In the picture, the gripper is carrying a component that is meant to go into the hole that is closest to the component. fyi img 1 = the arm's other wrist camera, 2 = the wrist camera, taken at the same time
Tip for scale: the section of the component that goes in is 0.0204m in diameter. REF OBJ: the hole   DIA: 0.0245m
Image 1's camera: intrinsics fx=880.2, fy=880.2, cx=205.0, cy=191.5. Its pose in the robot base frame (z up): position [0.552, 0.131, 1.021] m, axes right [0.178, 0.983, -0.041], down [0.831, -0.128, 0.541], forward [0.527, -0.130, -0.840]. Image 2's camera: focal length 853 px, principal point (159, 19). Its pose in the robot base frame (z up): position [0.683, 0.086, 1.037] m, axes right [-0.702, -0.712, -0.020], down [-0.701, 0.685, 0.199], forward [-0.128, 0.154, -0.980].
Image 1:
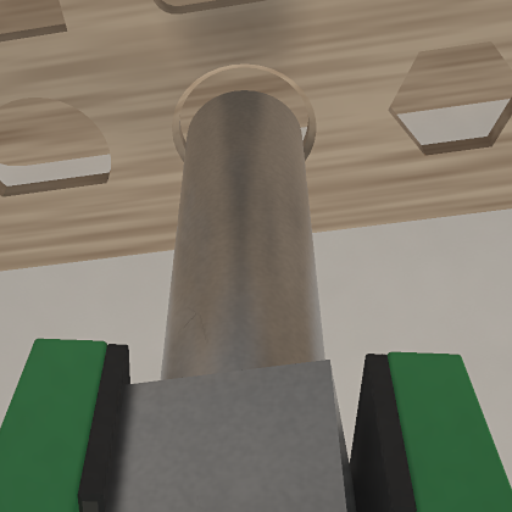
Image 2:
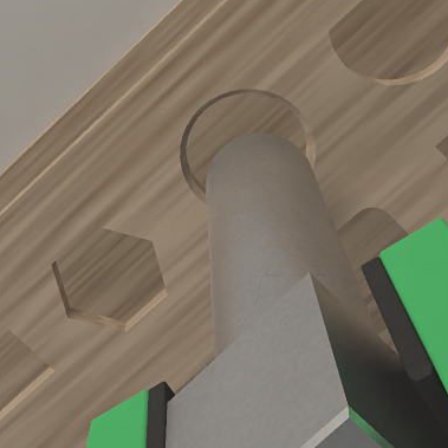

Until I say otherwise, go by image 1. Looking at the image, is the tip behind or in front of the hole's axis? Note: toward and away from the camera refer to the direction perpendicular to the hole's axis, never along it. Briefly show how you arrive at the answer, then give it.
Image 1: tip at (244, 141), hole at (243, 130)
Image 2: tip at (260, 184), hole at (247, 154)
Let g be the gap along the axis, d the offset away from image 1's camera, and s the offset to the right in image 1
s ≈ 0.1 mm
In image 1 it looks 2.0 mm out along the axis: 0.48 g + 0.88 d = 2.0
In image 2 it looks 6.0 mm out along the axis: 0.36 g - 0.87 d + 0.35 s = 6.0
Solving: g = 9.5 mm, d = -2.9 mm
Final answer: In front

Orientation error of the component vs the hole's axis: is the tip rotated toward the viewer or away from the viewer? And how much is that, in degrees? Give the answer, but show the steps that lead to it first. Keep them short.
If it were straight, the component would be seen about 29° from end-on
It's seen about 31° from end-on
Its rear end leans 31 - 29 = 2° away from the viewer, so its tip points toward the viewer
Final answer: 2° toward

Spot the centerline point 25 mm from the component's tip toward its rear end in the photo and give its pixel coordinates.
(244, 225)

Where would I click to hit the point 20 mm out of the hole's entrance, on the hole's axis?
(243, 187)

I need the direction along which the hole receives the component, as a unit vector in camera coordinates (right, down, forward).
[0.04, -0.54, 0.84]

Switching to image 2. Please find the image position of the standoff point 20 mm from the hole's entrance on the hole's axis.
(257, 194)

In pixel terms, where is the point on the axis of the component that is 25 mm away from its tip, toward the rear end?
(272, 242)

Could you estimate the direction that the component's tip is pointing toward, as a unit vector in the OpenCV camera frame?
[0.04, -0.18, 0.98]

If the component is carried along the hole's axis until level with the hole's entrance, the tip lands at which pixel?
(255, 166)

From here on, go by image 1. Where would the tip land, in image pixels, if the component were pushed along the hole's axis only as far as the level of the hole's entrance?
(244, 116)
